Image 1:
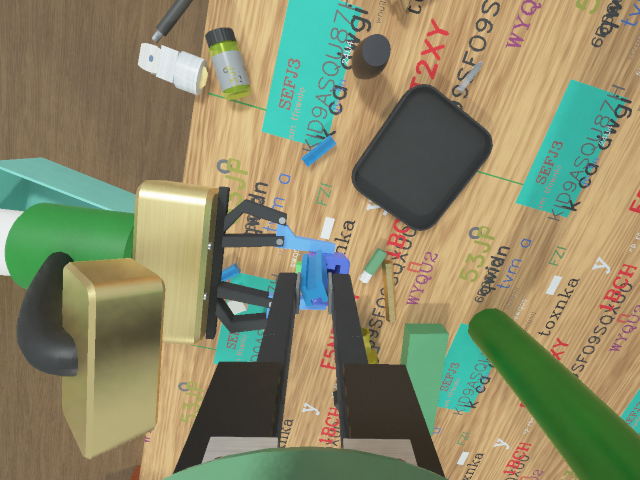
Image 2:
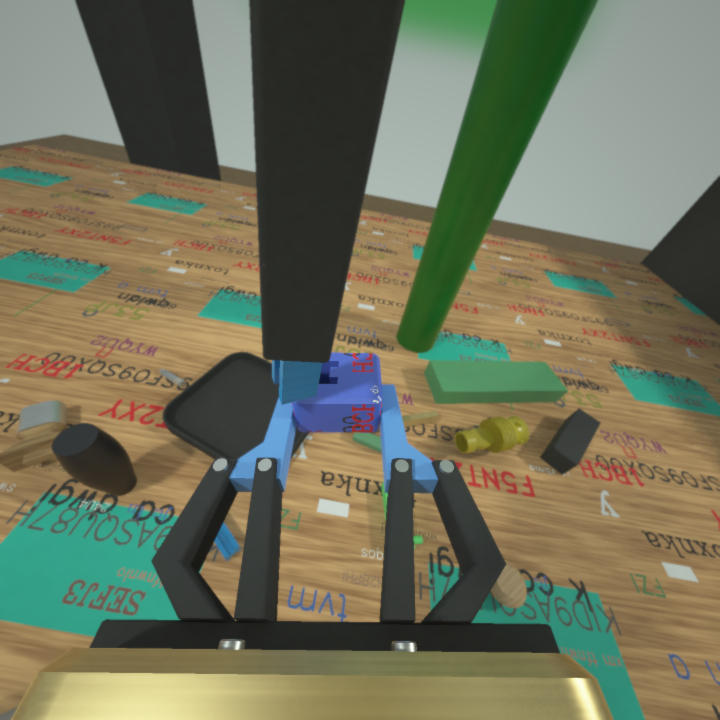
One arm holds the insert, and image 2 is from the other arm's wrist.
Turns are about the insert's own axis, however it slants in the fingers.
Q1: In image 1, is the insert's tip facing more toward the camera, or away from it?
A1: Away
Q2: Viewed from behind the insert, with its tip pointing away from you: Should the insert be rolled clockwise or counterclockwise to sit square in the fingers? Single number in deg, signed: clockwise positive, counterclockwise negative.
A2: 18.8
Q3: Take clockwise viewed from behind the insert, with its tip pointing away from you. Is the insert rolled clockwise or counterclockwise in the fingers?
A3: Counterclockwise
